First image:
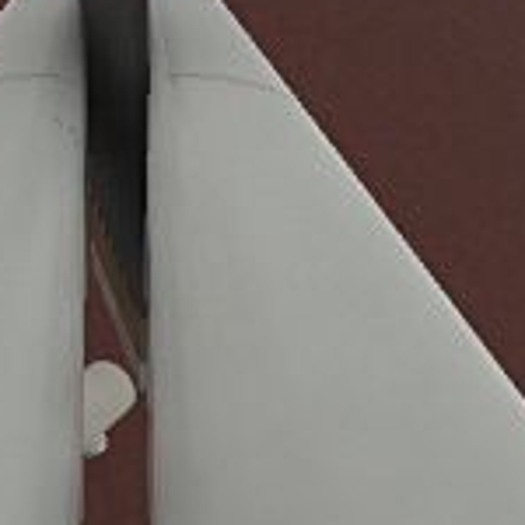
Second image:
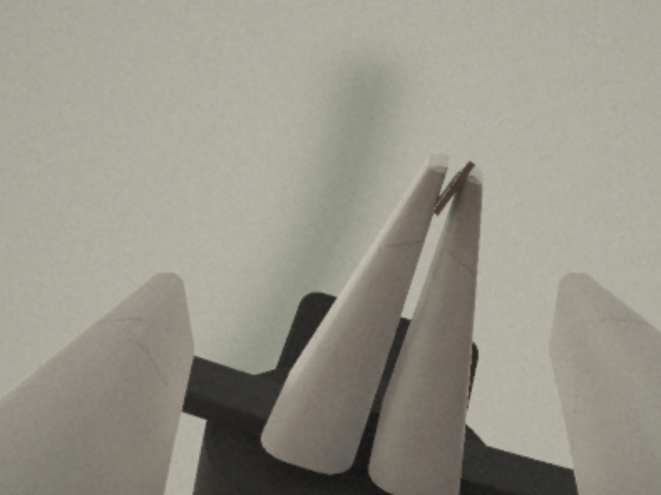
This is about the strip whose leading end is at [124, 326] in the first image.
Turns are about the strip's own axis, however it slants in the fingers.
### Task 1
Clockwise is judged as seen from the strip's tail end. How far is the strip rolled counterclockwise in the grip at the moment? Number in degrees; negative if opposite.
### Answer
19

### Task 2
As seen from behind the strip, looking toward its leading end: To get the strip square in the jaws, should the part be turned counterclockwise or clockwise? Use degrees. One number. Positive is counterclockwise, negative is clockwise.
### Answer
-19

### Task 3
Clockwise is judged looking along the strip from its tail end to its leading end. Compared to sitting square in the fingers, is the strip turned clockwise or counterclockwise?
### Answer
Counterclockwise

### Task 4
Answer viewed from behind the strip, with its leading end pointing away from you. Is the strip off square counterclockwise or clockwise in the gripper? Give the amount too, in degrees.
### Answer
Counterclockwise, 19°
